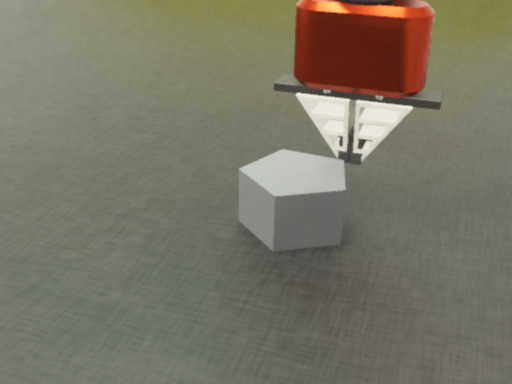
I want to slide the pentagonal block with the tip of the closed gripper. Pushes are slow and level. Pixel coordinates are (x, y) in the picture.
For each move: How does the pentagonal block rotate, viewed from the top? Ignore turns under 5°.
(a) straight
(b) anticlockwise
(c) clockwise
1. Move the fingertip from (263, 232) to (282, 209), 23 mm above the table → a
